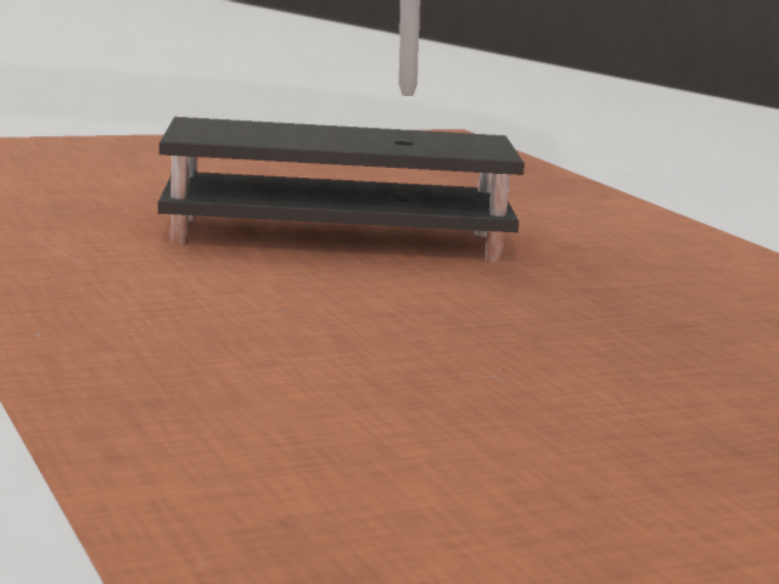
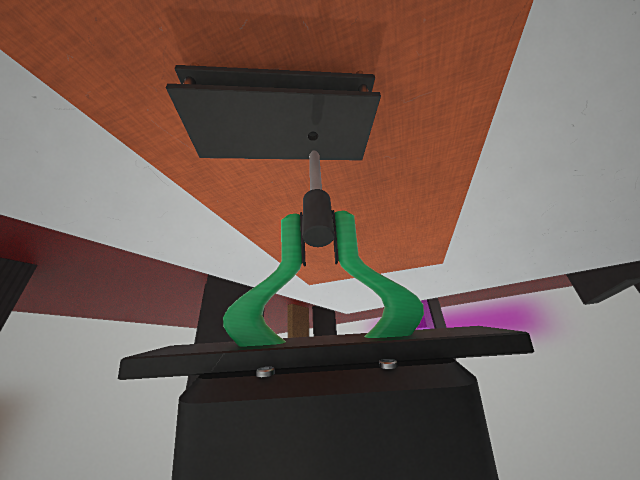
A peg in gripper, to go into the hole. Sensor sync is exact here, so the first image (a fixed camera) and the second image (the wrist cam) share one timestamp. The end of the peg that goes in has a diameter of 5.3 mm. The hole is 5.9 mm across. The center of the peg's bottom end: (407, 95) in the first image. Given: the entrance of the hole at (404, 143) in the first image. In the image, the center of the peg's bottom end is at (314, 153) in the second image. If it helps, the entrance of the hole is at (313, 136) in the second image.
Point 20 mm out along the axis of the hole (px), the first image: (409, 72)
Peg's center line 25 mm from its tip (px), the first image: (410, 5)
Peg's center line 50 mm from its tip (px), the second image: (317, 217)
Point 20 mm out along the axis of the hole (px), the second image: (314, 161)
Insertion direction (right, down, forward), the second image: [-0.06, -0.88, 0.48]
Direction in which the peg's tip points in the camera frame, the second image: [-0.04, -0.75, 0.67]
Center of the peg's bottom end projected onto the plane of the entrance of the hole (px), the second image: (313, 136)
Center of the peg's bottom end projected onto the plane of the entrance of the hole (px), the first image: (404, 143)

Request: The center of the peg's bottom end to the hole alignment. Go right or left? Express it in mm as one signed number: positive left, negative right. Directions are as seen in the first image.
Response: 0.0

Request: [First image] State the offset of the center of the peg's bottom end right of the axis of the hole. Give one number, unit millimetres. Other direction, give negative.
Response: 0.0

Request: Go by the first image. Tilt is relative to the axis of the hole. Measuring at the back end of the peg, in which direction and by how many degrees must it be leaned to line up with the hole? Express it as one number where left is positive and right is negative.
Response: -2°

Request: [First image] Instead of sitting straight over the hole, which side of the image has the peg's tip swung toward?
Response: Right

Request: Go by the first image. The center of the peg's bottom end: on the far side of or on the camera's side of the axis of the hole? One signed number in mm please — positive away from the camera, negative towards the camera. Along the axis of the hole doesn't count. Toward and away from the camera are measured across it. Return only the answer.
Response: 0.0

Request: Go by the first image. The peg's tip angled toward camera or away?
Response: toward

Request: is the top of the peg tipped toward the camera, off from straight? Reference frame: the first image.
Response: no

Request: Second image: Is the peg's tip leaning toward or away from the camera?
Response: It's leaning away from the camera.
